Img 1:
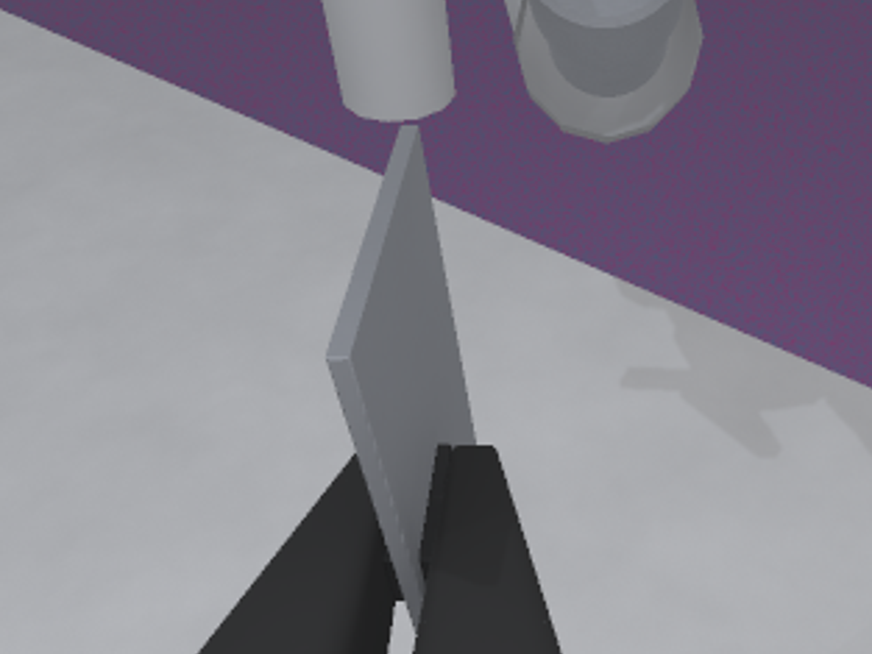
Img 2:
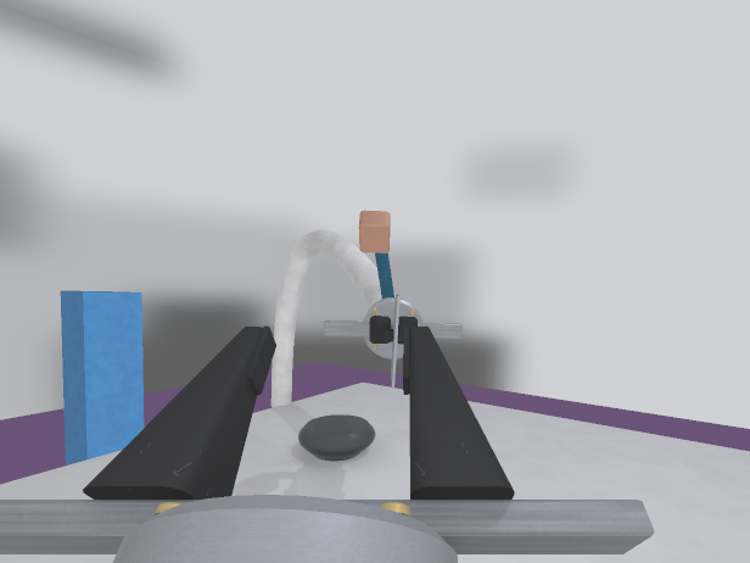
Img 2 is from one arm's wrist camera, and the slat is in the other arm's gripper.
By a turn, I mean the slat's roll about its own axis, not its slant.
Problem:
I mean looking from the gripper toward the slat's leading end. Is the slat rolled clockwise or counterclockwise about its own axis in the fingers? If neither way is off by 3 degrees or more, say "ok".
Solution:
ok
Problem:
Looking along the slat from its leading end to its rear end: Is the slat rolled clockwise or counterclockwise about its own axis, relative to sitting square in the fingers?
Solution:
Clockwise
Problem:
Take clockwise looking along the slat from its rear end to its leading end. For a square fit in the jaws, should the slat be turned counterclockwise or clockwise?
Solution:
Clockwise
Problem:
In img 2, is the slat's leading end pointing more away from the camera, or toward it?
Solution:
Toward
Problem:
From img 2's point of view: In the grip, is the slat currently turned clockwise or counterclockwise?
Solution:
Clockwise
